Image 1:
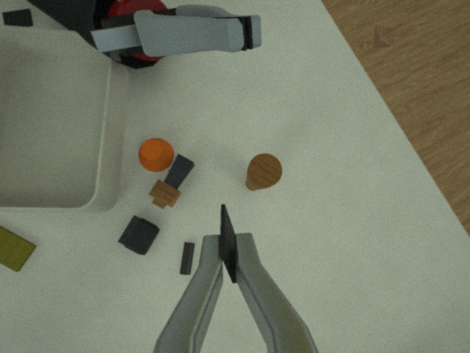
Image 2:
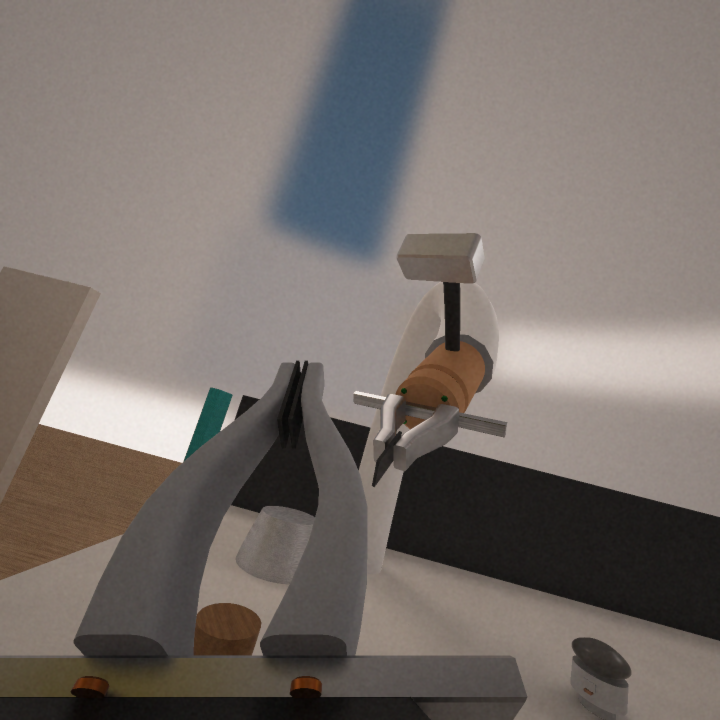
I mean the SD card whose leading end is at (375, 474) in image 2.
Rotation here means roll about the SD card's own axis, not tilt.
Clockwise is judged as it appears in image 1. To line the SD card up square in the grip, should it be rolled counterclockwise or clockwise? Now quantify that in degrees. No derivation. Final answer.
clockwise, 13°
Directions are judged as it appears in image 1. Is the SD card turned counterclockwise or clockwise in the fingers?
counterclockwise
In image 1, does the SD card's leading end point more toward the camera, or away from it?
away
